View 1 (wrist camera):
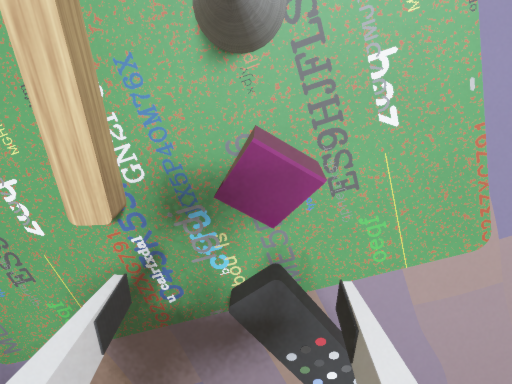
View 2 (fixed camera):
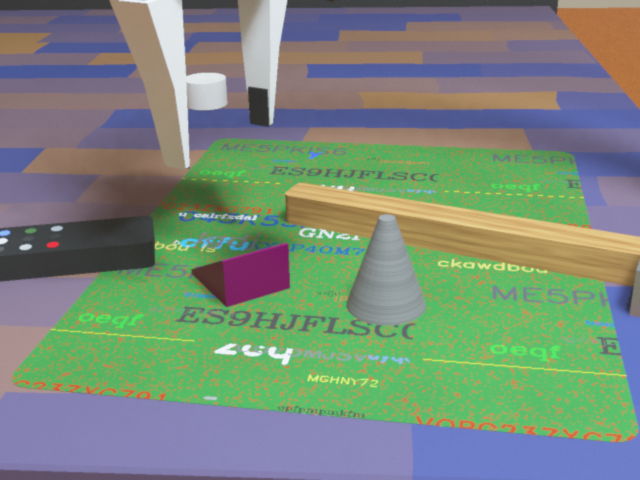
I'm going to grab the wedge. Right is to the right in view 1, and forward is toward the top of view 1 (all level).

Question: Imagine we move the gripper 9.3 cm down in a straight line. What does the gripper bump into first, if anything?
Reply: The table
